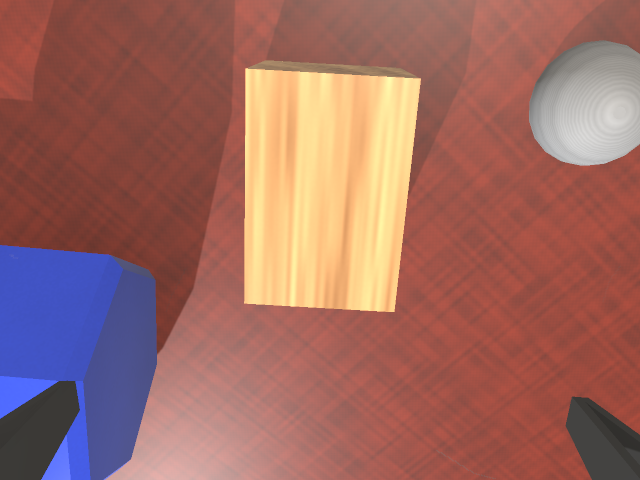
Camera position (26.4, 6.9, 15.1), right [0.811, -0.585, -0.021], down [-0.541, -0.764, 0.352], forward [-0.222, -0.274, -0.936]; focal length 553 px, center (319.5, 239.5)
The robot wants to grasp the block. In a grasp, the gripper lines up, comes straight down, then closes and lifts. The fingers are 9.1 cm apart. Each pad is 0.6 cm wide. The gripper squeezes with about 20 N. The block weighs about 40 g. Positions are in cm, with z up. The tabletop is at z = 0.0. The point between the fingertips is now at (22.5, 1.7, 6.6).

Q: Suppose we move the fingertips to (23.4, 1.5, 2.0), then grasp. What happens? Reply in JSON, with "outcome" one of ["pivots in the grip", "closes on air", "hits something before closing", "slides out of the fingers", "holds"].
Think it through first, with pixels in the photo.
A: Open fingertips: (182, 278) and (531, 288)
Their height above the table: 2.0 cm
Way in: clear.
The fingers overlap it by 1.5 cm from their tips.
Width at the pads: 3.5 cm
Once gripped, the pads press on it head-on.
Weight: about 40 g
Center of mass: (326, 179), 2.6 cm horizontally from the middle of where it's gripped
The pads can hold that.
Answer: {"outcome": "holds"}
